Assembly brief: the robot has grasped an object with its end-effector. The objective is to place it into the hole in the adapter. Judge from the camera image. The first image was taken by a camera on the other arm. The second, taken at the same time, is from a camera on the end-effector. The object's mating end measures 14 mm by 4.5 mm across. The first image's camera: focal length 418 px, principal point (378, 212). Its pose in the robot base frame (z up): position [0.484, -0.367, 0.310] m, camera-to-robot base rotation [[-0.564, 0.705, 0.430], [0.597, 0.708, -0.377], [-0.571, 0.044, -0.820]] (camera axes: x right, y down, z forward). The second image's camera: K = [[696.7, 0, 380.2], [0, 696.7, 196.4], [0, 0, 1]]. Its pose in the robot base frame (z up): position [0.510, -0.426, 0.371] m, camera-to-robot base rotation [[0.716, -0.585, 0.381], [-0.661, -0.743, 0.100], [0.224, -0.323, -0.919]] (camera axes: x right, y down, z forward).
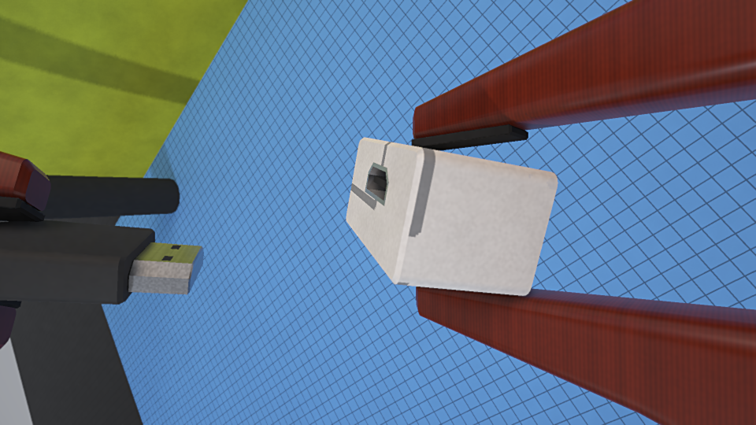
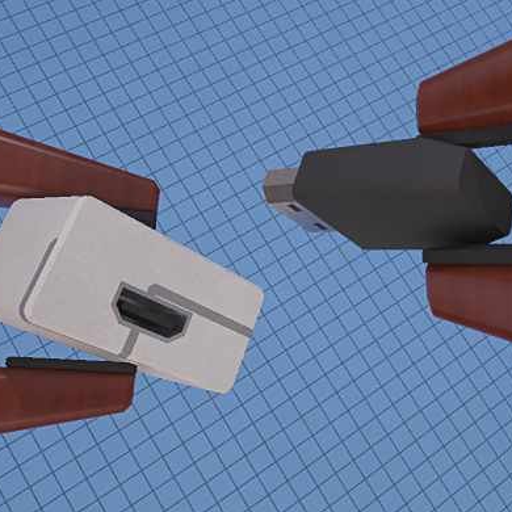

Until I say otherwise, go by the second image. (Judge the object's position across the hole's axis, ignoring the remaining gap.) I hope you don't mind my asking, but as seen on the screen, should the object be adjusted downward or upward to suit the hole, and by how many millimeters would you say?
Downward, 19.4 mm

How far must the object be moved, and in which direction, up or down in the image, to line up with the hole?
19.4 mm down

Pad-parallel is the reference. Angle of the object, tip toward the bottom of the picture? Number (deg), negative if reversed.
0

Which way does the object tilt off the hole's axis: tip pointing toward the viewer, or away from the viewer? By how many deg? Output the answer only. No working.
Toward, 1 degree

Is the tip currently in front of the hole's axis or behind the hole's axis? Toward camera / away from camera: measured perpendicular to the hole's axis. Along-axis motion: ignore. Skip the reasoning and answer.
Behind

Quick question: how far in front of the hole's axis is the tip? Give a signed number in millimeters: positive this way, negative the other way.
-3.3

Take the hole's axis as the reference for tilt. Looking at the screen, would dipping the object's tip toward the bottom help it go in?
No

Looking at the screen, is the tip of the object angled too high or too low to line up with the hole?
Too low

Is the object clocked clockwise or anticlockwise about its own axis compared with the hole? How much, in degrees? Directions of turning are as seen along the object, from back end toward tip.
Clockwise, 1 degree
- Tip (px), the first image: (197, 266)
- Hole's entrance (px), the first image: (376, 181)
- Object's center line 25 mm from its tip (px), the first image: (29, 256)
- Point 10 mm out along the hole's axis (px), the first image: (326, 173)
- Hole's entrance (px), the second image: (151, 315)
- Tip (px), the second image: (292, 205)
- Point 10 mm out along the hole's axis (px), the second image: (185, 320)
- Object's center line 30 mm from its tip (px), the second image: (457, 195)
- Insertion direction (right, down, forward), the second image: [-0.77, 0.02, 0.63]
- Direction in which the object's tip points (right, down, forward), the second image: [-0.79, 0.05, 0.62]
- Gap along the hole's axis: 30.3 mm
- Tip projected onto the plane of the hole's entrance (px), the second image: (177, 208)
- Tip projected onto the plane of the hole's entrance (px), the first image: (363, 281)
